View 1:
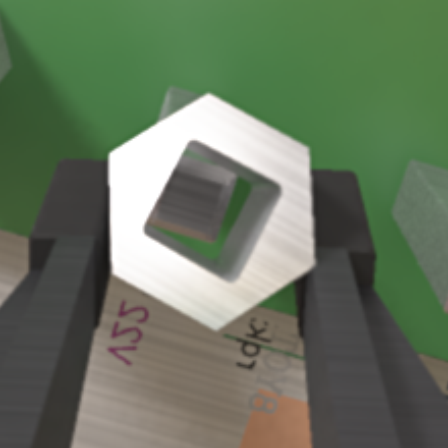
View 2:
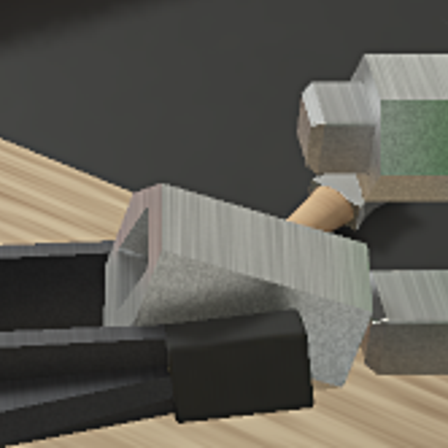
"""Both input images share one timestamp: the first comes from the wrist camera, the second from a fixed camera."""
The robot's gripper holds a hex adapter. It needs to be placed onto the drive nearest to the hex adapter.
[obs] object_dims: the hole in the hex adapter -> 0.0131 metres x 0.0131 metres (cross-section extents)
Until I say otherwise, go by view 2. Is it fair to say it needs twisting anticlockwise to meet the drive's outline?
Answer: Yes

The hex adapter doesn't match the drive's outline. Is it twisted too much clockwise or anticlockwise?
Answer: clockwise

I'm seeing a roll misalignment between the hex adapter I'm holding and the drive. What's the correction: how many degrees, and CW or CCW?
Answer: 11° CCW

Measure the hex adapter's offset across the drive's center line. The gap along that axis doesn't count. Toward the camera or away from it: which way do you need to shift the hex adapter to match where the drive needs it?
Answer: Away

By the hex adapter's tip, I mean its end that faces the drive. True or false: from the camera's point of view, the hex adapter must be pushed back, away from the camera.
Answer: True

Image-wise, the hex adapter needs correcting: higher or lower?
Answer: Lower

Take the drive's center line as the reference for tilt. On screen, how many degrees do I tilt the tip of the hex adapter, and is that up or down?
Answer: 16°, up

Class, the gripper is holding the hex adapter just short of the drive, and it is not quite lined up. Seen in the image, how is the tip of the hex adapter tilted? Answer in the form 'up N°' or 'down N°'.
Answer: down 16°

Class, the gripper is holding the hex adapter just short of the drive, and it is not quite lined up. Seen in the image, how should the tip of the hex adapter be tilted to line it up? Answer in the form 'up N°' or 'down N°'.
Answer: up 16°

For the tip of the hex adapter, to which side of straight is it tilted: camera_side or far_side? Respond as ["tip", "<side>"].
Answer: ["tip", "far_side"]
